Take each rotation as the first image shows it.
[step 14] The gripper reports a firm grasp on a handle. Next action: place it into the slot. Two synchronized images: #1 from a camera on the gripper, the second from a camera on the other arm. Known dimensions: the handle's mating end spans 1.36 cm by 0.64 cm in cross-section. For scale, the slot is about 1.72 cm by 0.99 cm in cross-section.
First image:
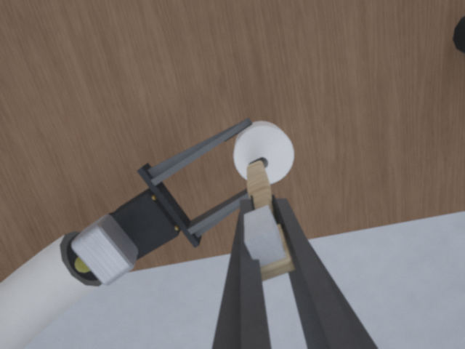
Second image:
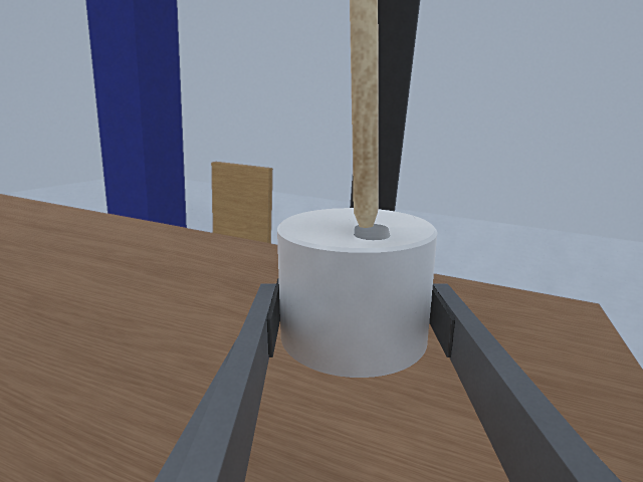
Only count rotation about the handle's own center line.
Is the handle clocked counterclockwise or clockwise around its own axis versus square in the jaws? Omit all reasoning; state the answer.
Counterclockwise

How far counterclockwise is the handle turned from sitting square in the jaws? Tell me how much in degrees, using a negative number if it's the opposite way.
22
